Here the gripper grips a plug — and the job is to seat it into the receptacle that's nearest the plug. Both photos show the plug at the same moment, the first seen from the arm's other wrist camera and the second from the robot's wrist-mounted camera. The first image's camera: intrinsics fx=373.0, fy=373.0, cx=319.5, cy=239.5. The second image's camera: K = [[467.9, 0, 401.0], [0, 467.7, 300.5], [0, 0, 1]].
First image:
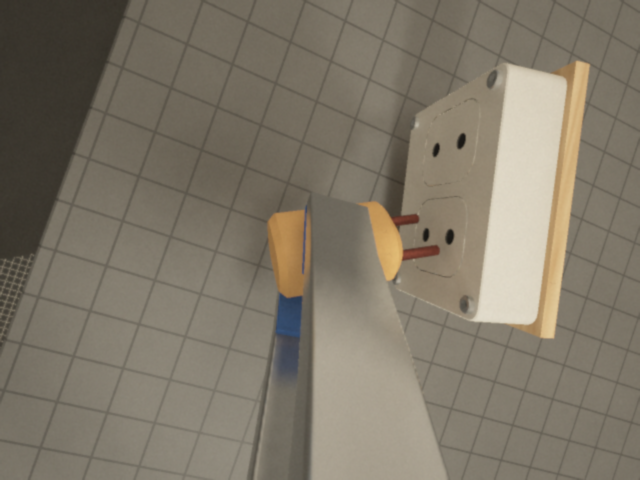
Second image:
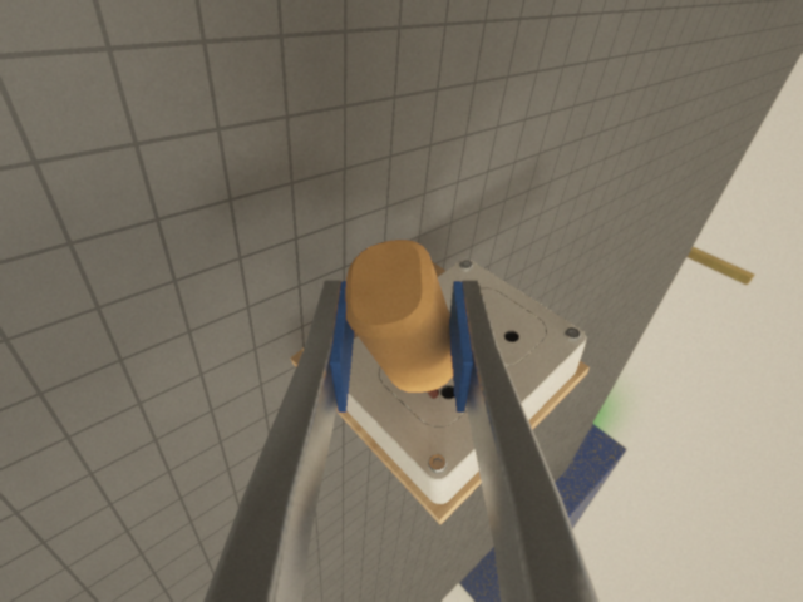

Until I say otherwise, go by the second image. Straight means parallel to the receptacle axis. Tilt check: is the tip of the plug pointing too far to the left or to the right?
right
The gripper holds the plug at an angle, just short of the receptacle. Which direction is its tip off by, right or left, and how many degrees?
Right, 10 degrees
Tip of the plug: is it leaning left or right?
Right.
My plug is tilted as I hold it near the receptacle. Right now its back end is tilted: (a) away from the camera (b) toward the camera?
b
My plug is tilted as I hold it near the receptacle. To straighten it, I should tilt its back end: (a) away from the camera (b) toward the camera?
a
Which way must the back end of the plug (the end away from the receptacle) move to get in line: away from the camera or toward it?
Away from the camera
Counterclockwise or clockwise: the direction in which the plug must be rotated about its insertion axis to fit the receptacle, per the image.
counterclockwise
